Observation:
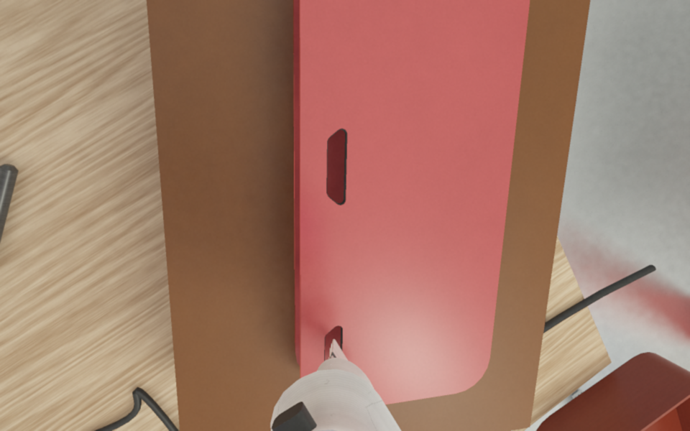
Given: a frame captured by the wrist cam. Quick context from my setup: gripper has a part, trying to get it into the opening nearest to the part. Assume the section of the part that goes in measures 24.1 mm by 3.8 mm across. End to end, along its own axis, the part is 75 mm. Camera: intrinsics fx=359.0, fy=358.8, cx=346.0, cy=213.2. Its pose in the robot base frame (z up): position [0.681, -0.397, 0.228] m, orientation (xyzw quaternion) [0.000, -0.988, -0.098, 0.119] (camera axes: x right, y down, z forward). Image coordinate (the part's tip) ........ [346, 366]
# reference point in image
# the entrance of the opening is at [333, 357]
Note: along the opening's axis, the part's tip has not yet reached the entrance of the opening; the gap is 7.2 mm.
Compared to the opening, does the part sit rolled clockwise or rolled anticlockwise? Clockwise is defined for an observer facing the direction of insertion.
Anticlockwise
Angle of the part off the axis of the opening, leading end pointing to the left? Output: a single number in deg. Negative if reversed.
-9
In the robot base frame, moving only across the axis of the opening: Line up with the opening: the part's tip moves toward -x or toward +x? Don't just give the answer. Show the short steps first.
Move to the right ≈ -3.5 mm, along [-0.95, -0.33, 0.00]
Move further from the camera ≈ -1.0 mm, along [-0.33, 0.95, 0.00]
x: -3.5 × -0.95 + -1.0 × -0.33 = 3.7 mm
Final answer: +x
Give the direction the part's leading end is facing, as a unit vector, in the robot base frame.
[-0.23, 0.19, -0.95]
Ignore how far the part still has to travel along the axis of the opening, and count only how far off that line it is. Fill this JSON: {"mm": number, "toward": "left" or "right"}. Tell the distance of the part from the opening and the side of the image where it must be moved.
{"mm": 3.5, "toward": "left"}
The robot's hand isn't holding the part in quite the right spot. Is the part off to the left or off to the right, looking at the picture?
It's off to the right.
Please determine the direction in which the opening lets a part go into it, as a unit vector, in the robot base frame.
[0.00, 0.00, -1.00]
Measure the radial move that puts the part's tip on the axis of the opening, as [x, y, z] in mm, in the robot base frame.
[3.7, 0.2, 0.0]
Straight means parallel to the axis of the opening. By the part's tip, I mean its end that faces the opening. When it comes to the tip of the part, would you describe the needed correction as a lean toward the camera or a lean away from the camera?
Toward
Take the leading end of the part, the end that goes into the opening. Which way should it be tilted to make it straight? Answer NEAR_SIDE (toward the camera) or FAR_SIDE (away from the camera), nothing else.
NEAR_SIDE
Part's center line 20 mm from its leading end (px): [346, 392]
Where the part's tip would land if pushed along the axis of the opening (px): [342, 356]
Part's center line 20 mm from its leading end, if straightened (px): [360, 402]
